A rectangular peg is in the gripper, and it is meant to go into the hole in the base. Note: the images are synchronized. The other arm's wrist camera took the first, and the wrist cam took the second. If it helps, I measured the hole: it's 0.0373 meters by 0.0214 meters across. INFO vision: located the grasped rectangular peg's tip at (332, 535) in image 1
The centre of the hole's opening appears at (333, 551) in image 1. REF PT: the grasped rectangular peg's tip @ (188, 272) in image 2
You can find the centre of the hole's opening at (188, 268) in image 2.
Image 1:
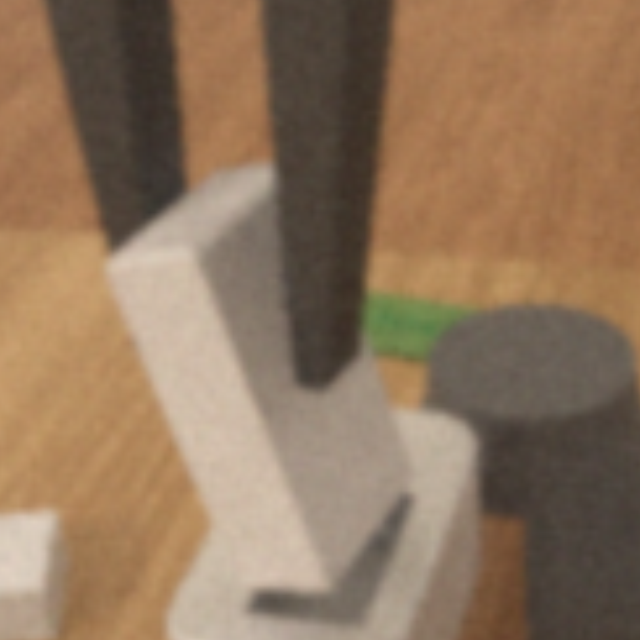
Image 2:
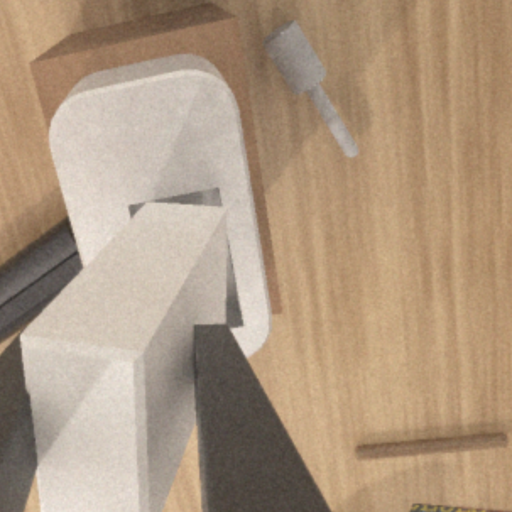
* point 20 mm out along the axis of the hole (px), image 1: (323, 462)
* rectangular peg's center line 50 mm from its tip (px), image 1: (235, 288)
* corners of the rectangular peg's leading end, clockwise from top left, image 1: (336, 485), (409, 484), (329, 590), (252, 588)
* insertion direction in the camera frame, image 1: [0.02, 0.76, 0.64]
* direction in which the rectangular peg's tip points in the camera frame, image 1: [0.27, 0.81, 0.52]
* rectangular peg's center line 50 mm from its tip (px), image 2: (118, 391)
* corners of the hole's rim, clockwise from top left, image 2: (127, 205), (218, 187), (244, 326), (160, 341)
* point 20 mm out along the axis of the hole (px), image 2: (192, 307)
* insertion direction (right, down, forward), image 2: [0.00, -0.40, 0.92]
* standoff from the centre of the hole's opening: 3 mm
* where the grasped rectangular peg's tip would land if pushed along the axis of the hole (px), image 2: (187, 266)
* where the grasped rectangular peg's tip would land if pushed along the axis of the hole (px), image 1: (334, 549)
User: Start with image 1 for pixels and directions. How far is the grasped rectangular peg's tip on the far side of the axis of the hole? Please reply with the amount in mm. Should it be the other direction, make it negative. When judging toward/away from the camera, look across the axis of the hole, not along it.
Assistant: 0
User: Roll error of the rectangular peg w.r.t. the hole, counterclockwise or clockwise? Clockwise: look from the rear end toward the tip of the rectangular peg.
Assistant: clockwise
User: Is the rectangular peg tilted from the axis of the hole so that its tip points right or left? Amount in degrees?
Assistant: right, 13 deg
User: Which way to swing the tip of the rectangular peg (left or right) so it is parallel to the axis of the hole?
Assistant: left
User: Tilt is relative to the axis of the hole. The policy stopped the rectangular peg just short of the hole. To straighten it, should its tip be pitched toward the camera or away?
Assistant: Its tip should be pitched away from the camera.
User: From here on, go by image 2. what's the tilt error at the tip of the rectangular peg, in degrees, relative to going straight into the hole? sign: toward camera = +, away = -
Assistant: -2°
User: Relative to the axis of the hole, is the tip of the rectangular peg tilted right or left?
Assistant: right
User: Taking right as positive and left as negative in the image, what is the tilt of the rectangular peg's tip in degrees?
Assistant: 16°
